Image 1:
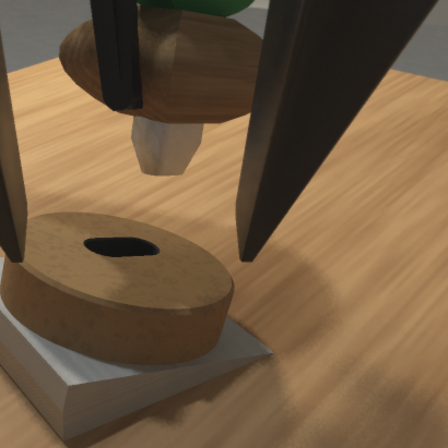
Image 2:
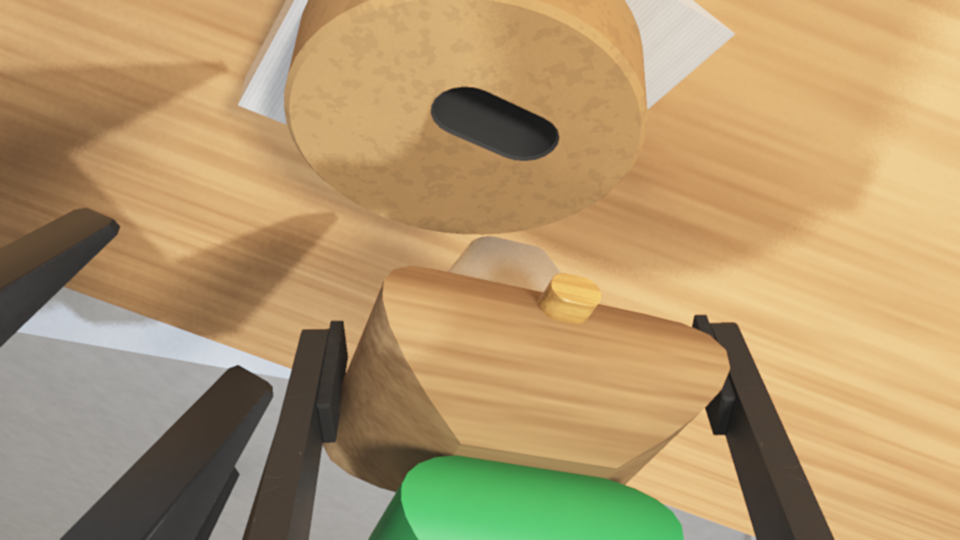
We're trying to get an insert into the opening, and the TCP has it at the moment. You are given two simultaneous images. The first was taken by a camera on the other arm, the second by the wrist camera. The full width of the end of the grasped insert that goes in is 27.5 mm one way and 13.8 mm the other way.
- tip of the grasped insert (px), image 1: (162, 173)
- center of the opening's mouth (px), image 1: (122, 246)
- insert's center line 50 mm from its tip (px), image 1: (183, 9)
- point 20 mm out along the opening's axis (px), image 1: (135, 191)
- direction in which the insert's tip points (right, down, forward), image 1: [-0.12, 0.93, 0.35]
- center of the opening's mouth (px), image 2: (495, 125)
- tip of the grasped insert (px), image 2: (507, 254)
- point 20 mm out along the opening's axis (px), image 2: (491, 202)
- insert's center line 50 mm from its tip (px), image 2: (517, 489)
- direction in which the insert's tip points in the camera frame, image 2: [-0.01, -0.76, 0.65]
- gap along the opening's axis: 27.9 mm
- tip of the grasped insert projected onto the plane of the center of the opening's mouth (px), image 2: (511, 146)
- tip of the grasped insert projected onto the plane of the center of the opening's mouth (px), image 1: (142, 250)
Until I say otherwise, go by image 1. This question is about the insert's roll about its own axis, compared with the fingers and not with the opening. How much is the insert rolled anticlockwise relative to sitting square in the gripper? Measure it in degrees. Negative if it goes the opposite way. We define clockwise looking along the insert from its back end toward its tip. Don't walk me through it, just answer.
-19
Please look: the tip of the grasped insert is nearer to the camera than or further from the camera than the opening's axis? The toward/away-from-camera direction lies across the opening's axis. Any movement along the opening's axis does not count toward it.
further
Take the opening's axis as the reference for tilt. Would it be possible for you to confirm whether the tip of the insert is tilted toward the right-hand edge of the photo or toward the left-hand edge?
It is tilted toward the right-hand edge.
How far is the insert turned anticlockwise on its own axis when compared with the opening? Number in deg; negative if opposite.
12
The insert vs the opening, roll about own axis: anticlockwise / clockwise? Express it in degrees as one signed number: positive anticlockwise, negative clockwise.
12
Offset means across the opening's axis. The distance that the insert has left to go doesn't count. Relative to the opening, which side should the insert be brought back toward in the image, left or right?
Left
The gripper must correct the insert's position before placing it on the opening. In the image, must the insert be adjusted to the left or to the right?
To the left
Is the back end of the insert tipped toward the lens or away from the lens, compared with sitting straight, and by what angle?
Away from the lens, 6°
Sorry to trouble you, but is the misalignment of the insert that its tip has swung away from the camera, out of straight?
No
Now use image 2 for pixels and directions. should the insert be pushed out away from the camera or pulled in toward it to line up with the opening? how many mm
pulled in toward the camera, 6.3 mm
